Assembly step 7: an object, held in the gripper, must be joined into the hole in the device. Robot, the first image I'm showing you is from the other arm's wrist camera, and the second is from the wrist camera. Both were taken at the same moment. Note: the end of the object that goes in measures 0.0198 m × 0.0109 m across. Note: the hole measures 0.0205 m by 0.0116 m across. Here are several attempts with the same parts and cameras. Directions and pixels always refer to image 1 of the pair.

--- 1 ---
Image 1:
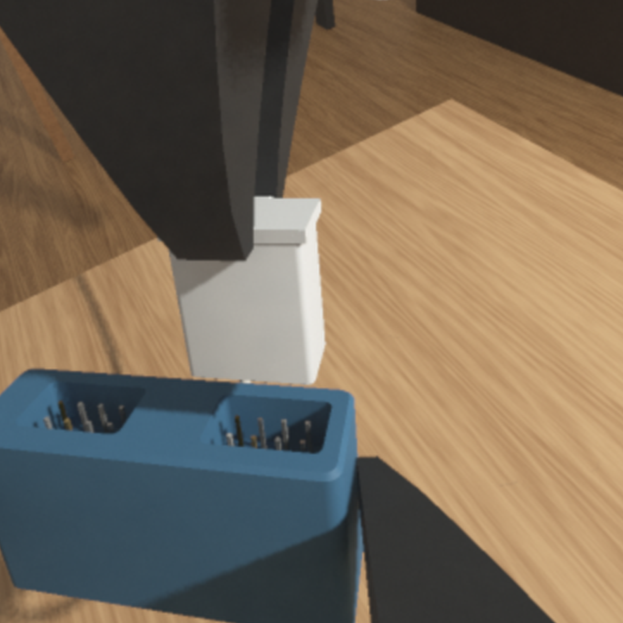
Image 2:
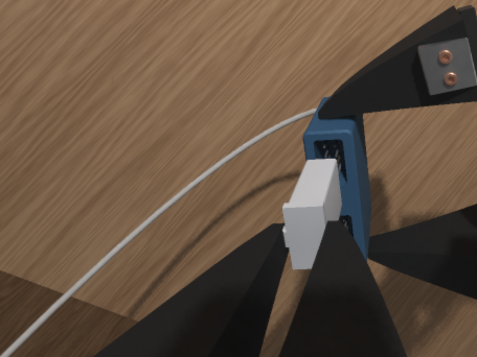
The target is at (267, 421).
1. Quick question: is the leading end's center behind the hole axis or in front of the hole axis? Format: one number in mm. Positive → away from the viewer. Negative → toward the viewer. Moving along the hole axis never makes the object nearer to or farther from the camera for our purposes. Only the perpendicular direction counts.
0.0

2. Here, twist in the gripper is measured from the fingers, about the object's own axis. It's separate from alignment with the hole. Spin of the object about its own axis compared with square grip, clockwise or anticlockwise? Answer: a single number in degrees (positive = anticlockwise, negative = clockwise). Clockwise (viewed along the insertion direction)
0

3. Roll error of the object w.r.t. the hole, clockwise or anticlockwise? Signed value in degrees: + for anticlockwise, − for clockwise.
0

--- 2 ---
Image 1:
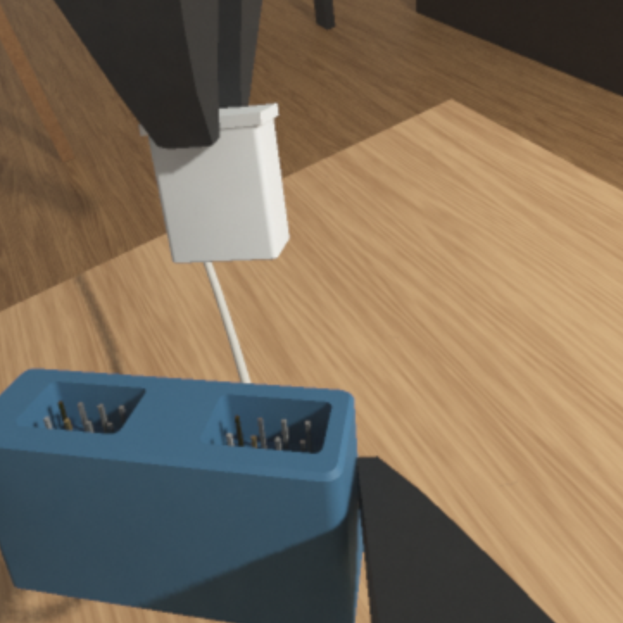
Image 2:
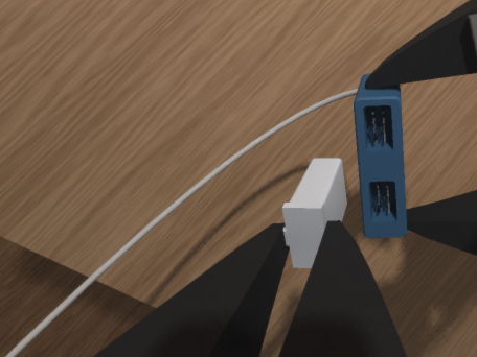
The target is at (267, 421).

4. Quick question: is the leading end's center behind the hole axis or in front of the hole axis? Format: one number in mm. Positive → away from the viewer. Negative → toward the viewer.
+19.1

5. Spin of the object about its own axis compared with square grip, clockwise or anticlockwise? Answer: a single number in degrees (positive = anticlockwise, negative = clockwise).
0

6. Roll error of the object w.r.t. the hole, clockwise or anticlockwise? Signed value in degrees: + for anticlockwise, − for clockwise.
+1

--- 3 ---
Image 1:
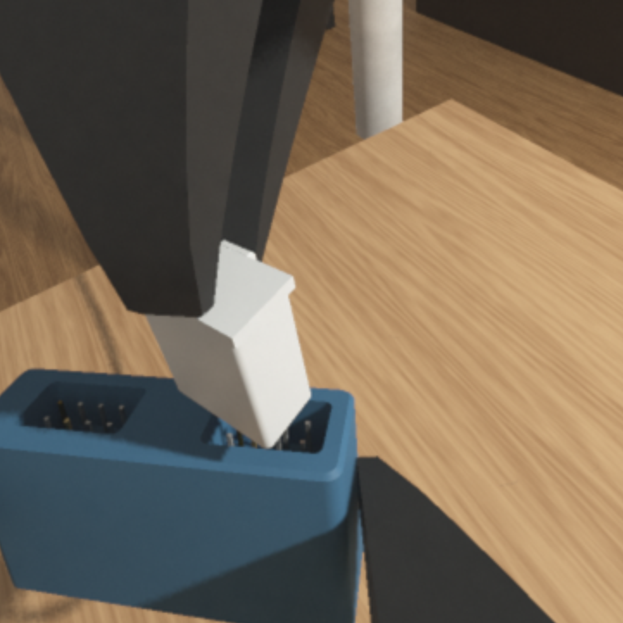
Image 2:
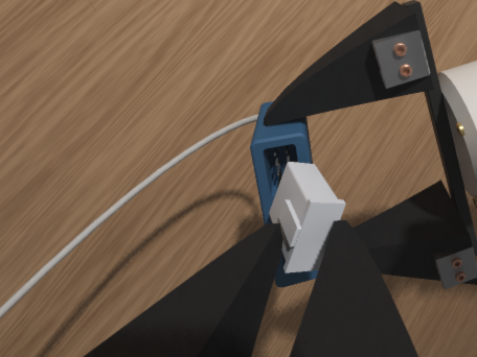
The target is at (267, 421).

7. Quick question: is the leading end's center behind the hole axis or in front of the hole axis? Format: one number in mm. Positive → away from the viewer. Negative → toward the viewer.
-2.3

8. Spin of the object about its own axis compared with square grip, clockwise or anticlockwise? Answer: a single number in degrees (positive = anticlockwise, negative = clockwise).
-28

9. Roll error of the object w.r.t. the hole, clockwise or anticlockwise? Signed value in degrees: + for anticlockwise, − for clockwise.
-27
